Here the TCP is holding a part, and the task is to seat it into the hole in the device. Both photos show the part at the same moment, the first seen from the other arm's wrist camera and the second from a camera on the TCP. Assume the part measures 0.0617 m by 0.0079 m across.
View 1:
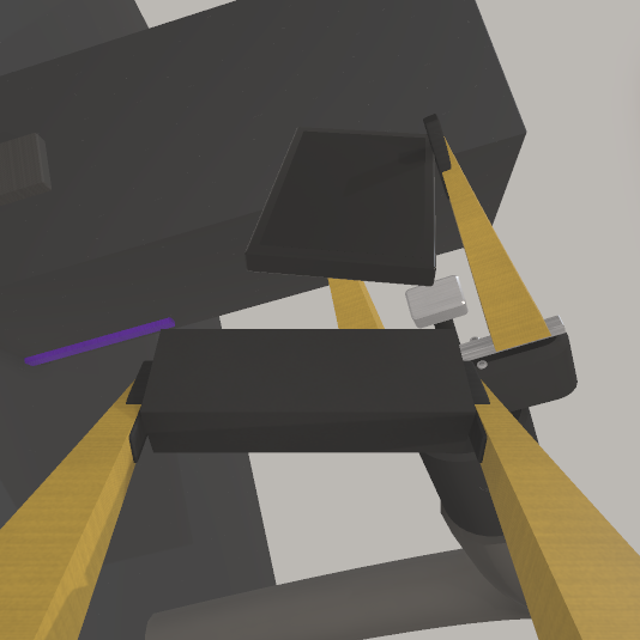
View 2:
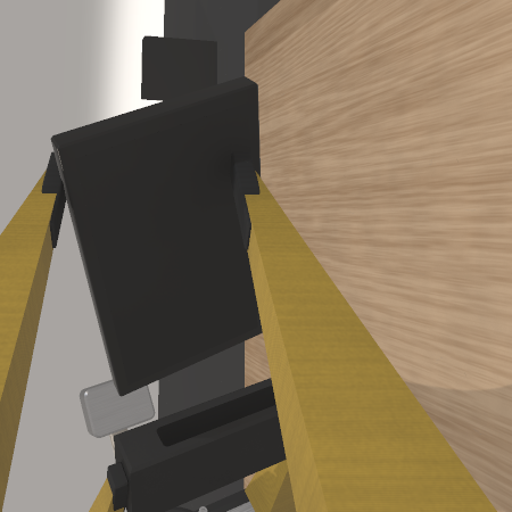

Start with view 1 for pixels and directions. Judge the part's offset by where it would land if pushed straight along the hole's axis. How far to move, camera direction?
6.2 mm away from the camera.
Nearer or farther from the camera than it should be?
nearer
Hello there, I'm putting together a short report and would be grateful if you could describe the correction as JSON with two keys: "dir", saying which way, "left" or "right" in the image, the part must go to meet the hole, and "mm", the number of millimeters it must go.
{"dir": "left", "mm": 15.2}
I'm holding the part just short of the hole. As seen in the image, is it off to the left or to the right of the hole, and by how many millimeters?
To the right, 15.2 mm
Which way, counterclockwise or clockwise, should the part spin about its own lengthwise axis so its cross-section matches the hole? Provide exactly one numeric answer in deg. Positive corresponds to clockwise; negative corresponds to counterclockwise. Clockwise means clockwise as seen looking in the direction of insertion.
-0.5
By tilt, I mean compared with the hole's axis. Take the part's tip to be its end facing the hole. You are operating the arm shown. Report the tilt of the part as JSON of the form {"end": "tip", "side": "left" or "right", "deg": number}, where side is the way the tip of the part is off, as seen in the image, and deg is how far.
{"end": "tip", "side": "left", "deg": 8.5}
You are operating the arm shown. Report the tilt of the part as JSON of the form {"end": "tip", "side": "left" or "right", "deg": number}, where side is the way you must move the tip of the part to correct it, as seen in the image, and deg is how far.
{"end": "tip", "side": "right", "deg": 8.5}
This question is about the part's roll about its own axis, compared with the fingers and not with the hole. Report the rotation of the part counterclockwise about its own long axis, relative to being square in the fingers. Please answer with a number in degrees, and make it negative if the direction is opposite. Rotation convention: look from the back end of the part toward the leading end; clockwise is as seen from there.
23.6
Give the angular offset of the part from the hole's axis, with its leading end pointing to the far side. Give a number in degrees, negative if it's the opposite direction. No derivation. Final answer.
-3.4
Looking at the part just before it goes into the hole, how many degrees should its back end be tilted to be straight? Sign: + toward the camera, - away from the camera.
+3.4°
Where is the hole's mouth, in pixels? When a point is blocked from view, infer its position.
[290, 348]
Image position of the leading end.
[338, 270]
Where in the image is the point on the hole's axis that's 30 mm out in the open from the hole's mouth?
[291, 284]
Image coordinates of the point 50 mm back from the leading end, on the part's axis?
[352, 196]
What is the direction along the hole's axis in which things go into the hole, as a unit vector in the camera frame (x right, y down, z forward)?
[0.00, 0.72, -0.69]
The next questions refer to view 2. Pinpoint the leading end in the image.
[191, 356]
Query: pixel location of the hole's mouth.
[231, 411]
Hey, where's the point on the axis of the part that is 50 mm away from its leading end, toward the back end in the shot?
[177, 257]
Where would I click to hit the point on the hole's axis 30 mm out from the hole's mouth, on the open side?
[234, 355]
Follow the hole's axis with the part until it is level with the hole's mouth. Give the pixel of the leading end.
[190, 411]
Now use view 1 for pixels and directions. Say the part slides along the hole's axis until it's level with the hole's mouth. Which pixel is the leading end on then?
[341, 332]
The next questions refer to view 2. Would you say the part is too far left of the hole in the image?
Yes
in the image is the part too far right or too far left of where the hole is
too far left
